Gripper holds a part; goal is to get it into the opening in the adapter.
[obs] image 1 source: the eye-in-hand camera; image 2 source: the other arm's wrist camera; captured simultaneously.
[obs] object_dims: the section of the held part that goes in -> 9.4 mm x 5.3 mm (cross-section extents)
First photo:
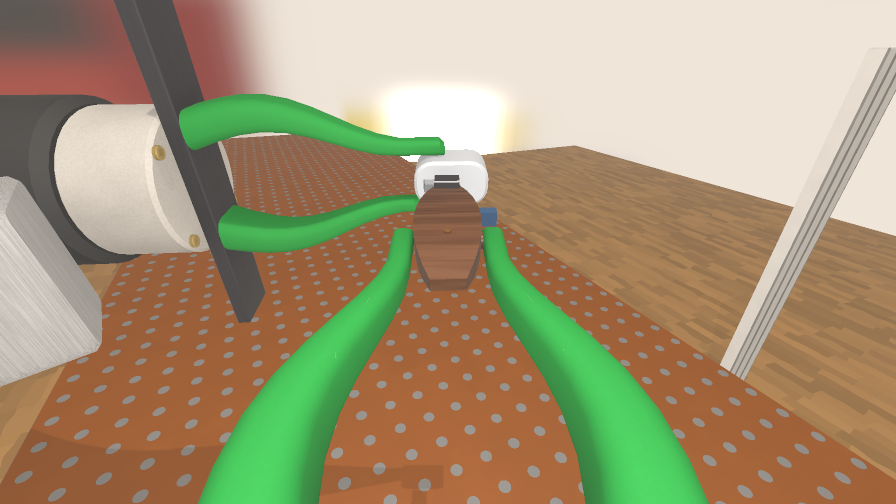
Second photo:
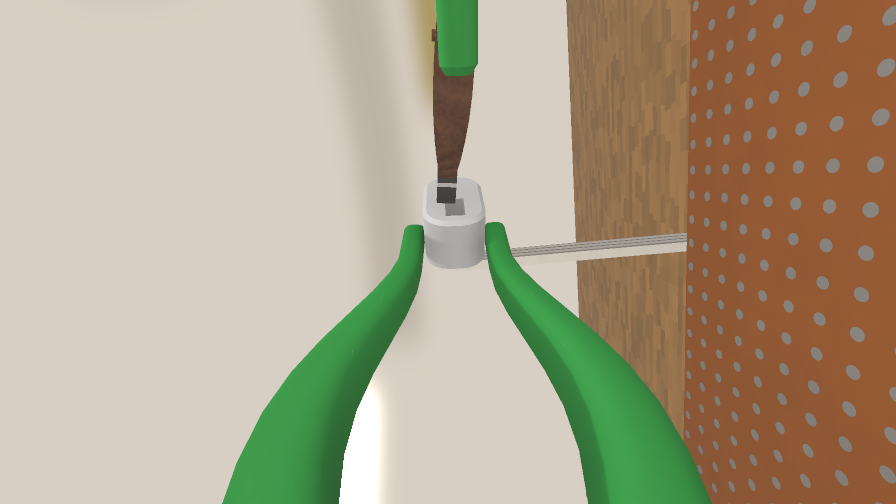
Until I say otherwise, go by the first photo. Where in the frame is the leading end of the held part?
(446, 181)
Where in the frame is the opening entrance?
(435, 185)
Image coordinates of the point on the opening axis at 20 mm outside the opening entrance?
(434, 208)
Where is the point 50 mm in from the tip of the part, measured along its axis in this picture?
(447, 261)
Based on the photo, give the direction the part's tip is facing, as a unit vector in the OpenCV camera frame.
[-0.01, -0.60, 0.80]
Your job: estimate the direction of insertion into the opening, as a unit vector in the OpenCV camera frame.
[-0.01, -0.54, 0.84]
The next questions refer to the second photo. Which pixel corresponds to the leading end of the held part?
(445, 195)
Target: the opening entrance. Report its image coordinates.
(454, 206)
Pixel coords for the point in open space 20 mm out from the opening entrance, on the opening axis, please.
(453, 138)
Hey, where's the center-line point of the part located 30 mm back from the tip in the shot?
(451, 87)
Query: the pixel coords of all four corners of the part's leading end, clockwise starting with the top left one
(437, 188), (453, 189), (454, 203), (437, 203)
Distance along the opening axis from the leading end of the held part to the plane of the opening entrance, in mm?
1 mm
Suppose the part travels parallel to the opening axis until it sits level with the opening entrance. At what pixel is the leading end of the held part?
(445, 199)
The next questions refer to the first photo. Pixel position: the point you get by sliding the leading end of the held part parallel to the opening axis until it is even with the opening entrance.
(446, 179)
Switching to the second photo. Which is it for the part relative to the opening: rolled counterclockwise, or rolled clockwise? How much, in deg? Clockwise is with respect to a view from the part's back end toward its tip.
0°
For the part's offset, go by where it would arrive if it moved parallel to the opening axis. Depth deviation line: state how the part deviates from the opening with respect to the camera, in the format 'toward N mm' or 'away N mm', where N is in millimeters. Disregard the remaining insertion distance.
away 4 mm
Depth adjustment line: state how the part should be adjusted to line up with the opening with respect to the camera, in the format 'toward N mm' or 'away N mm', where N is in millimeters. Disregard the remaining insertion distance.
toward 4 mm
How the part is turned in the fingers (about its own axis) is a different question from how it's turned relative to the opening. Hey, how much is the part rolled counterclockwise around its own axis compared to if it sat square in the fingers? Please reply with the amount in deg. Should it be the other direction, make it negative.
0
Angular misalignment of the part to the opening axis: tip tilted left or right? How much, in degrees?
Left, 5°
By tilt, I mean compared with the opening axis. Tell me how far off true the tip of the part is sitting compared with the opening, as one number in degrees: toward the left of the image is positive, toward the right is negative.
5°
